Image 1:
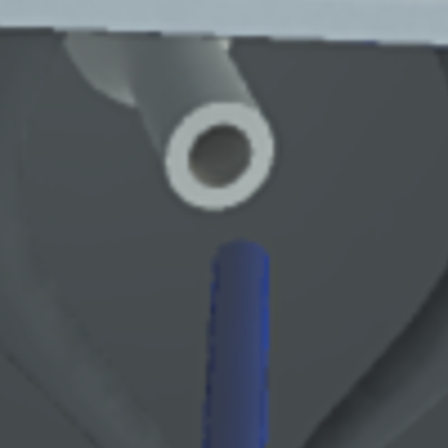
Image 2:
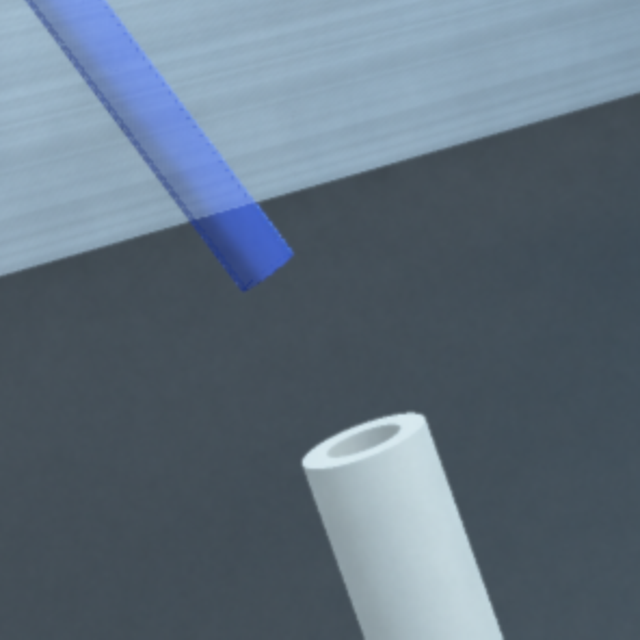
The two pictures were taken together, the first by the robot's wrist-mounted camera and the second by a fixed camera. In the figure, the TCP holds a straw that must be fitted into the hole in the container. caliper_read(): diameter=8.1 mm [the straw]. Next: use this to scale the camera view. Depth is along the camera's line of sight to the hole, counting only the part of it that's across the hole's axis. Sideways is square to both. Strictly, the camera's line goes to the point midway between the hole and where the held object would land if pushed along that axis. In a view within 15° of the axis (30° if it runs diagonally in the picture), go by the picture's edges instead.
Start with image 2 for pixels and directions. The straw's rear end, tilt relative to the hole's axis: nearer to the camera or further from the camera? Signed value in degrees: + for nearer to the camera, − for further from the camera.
-4

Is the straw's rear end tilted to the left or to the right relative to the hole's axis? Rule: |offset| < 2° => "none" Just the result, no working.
Left

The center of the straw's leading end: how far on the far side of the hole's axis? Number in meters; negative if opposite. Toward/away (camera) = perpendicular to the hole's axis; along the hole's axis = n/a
-0.001
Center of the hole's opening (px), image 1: (220, 156)
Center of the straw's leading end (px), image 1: (241, 263)
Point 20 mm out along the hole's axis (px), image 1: (253, 223)
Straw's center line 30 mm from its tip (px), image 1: (235, 411)
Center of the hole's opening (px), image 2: (363, 440)
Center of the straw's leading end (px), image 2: (267, 272)
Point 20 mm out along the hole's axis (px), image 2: (311, 295)
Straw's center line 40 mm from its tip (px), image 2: (80, 20)
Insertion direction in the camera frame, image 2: [0.33, 0.94, 0.07]
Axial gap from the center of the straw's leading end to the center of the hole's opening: 0.025 m
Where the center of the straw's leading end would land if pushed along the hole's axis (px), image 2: (332, 453)
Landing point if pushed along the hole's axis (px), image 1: (200, 177)
